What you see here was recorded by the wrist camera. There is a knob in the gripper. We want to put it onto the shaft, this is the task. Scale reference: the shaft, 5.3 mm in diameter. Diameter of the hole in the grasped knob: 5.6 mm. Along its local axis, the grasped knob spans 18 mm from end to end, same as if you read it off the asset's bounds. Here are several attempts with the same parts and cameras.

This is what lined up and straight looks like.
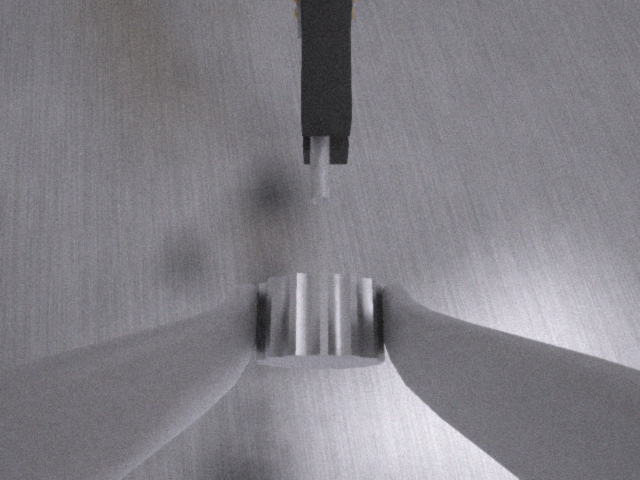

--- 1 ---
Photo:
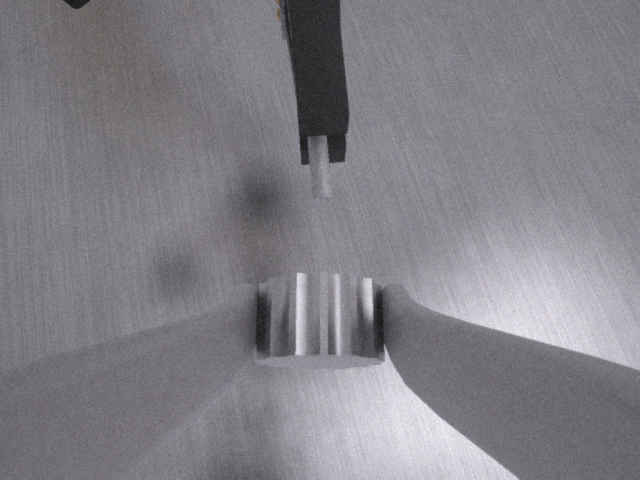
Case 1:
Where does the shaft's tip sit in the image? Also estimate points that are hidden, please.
(322, 200)

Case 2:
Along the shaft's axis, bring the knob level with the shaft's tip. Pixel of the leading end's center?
(312, 203)

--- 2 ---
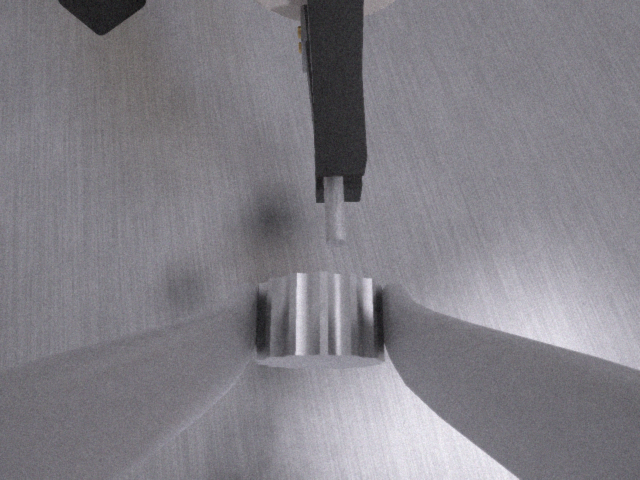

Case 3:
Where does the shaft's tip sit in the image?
(336, 242)

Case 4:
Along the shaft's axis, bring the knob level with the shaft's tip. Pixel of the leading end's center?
(318, 242)

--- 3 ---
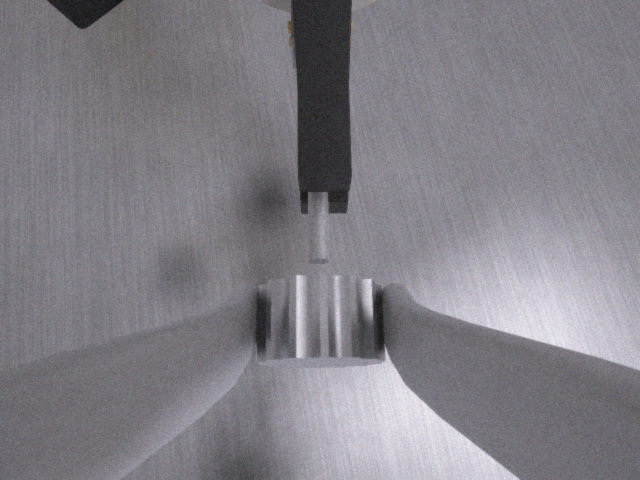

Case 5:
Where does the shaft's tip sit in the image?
(319, 261)

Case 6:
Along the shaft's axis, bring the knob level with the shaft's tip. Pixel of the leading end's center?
(318, 261)

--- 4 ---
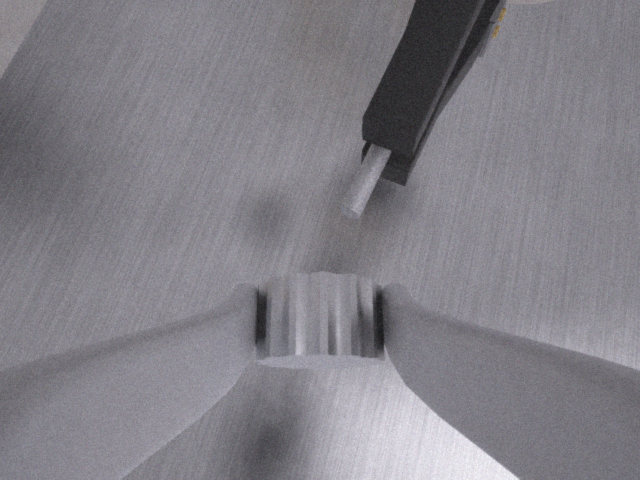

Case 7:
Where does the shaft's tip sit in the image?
(349, 213)

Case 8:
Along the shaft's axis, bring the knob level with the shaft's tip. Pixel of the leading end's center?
(349, 228)

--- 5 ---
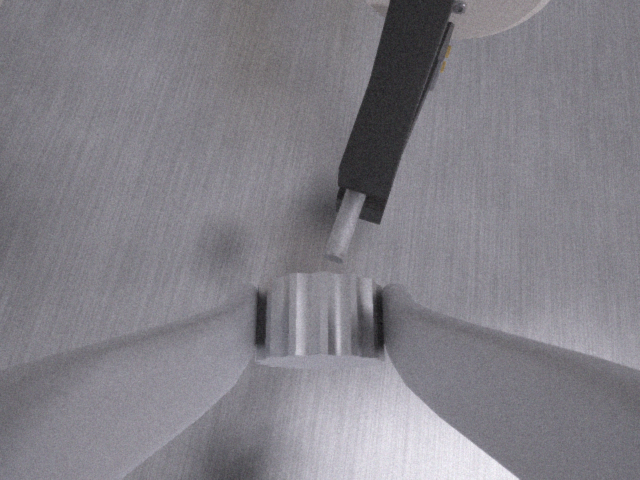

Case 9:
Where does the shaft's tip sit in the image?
(333, 258)

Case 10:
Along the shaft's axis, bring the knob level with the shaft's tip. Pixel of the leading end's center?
(328, 262)

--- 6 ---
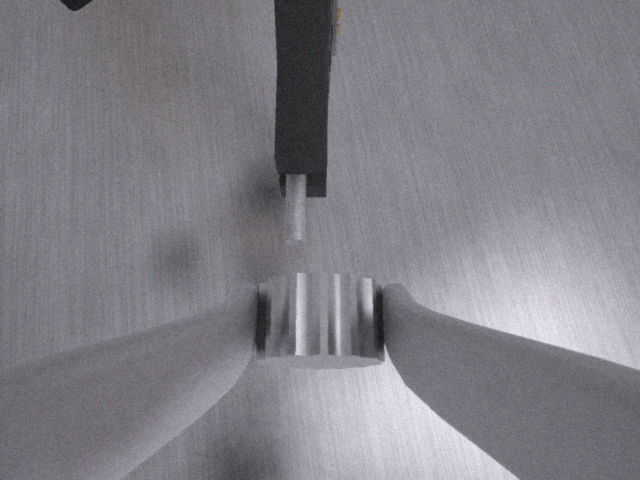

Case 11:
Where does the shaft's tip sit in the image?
(294, 242)

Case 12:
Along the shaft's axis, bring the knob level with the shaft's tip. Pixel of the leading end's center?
(320, 242)

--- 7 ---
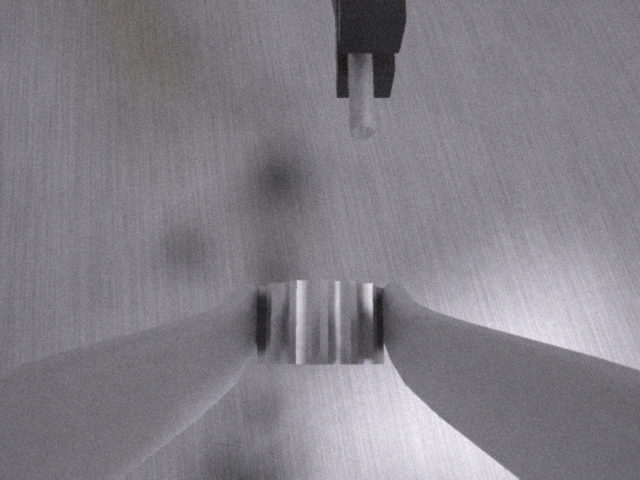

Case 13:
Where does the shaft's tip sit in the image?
(362, 133)

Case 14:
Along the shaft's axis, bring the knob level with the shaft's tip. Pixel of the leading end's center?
(319, 195)
